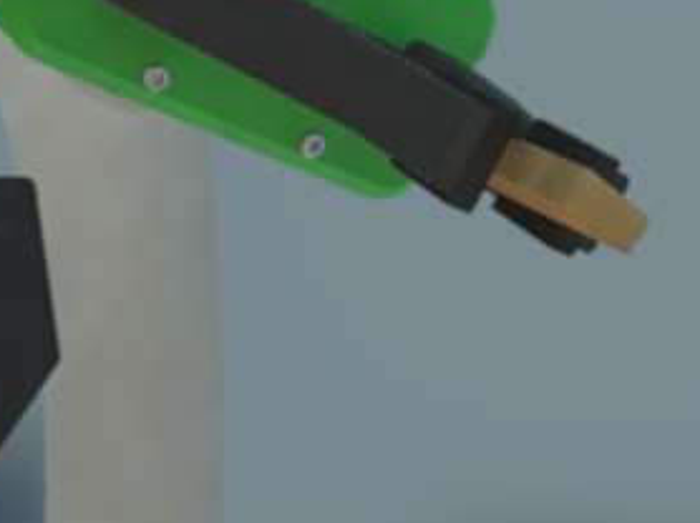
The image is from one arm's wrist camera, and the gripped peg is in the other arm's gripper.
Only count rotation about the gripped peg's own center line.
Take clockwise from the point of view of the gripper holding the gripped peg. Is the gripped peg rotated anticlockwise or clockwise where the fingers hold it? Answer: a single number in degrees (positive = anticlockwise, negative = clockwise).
11
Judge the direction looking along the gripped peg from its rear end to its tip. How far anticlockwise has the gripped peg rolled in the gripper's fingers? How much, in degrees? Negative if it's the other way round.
11
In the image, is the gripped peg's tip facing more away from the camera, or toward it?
toward
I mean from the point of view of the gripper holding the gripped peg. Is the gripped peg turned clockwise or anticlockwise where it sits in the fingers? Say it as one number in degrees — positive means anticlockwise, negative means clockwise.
11
